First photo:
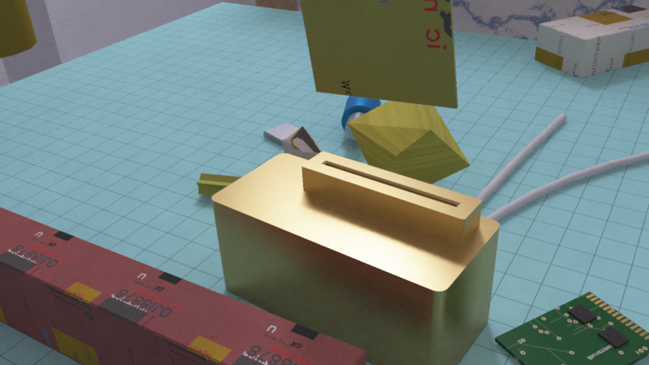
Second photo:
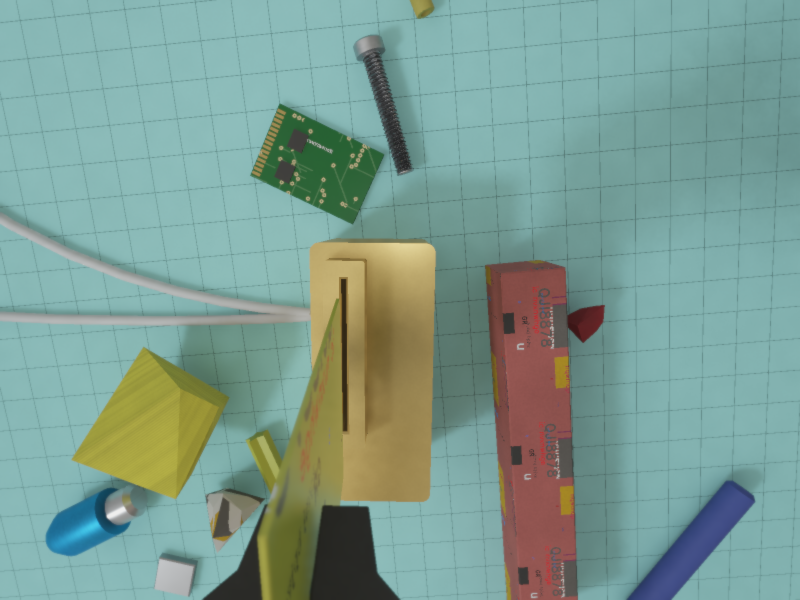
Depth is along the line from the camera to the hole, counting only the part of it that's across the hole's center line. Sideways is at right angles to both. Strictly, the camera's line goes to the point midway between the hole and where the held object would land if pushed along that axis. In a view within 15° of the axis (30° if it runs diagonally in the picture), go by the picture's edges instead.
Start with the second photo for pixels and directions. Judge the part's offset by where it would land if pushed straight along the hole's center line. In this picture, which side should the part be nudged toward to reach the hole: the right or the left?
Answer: It should be nudged toward the left.
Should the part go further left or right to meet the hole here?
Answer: left
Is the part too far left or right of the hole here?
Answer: right
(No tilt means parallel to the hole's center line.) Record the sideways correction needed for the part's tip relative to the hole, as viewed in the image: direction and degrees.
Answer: Right, 5°
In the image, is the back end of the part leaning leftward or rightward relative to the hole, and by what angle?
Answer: Rightward, 5°
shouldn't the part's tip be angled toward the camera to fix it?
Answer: no
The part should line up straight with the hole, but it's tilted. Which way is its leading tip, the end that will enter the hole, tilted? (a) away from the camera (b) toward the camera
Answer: b
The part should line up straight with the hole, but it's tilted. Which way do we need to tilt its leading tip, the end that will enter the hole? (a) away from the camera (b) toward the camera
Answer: a
